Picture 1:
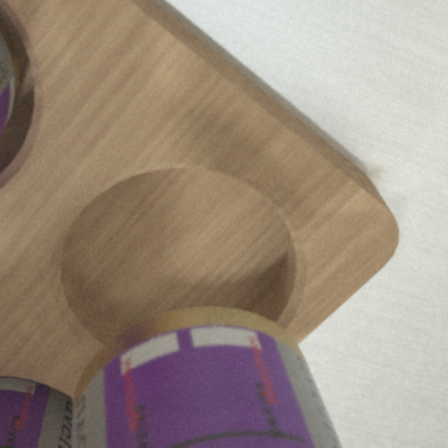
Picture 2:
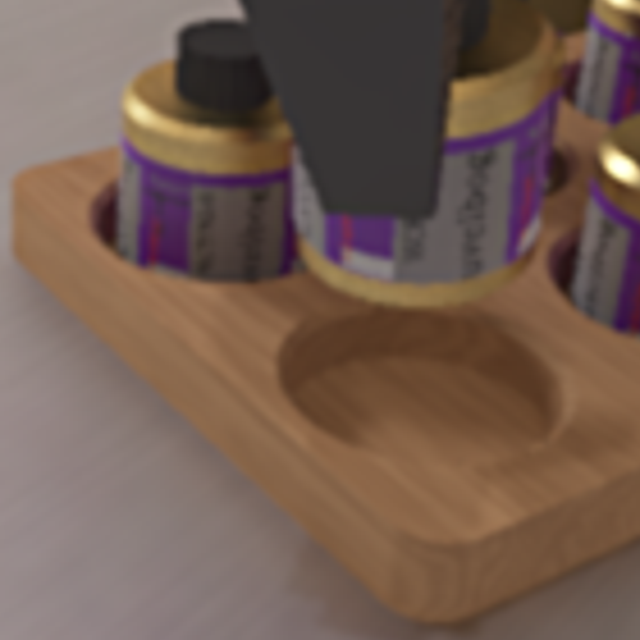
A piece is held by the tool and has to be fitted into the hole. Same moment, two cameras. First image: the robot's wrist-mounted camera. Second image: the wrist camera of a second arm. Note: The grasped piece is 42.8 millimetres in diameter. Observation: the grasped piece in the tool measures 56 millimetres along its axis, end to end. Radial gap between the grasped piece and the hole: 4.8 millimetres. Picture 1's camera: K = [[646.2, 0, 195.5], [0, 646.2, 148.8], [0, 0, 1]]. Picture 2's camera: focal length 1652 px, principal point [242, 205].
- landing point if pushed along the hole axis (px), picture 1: [187, 296]
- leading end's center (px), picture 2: [415, 242]

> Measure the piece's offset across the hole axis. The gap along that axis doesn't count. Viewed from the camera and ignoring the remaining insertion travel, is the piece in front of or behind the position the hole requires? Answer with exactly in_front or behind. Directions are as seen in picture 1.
behind

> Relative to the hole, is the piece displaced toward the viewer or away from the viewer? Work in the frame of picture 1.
Away from the viewer
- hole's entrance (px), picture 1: [179, 279]

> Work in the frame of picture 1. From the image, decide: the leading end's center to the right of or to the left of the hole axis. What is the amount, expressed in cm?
right, 0.2 cm

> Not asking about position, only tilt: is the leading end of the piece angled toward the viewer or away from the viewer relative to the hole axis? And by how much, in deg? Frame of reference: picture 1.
toward, 3°

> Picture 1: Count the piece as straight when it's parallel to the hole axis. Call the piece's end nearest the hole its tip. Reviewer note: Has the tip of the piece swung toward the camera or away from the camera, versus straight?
The tip has swung 3° toward the camera.
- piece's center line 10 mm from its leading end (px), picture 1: [200, 437]
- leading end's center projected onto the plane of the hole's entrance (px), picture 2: [399, 374]

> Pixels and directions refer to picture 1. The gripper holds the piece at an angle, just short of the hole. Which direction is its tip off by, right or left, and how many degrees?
Left, 7 degrees

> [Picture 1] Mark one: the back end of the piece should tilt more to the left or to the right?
left
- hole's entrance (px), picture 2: [425, 374]
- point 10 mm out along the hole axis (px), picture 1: [180, 308]
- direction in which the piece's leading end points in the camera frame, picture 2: [0.03, 0.83, 0.56]
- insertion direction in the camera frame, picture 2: [-0.05, 0.88, 0.47]
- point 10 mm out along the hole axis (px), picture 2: [431, 329]
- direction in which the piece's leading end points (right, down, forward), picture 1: [-0.16, -0.45, 0.88]
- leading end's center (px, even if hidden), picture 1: [191, 391]
